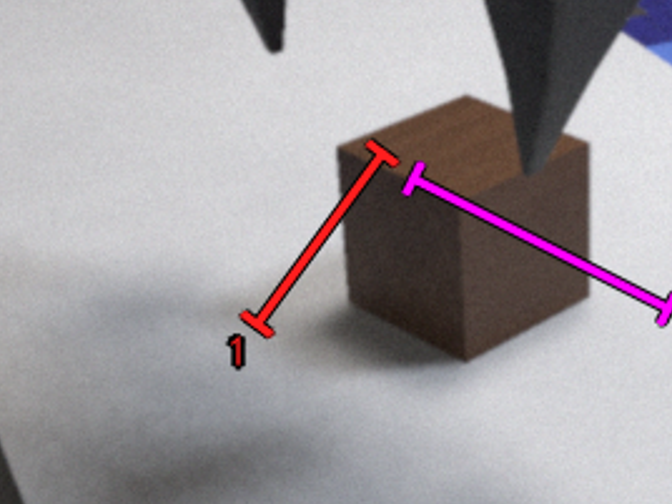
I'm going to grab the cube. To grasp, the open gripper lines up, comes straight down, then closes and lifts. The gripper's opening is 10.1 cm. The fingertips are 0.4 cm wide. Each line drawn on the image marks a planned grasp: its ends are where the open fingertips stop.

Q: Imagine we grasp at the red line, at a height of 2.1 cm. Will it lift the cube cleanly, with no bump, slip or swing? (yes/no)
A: no
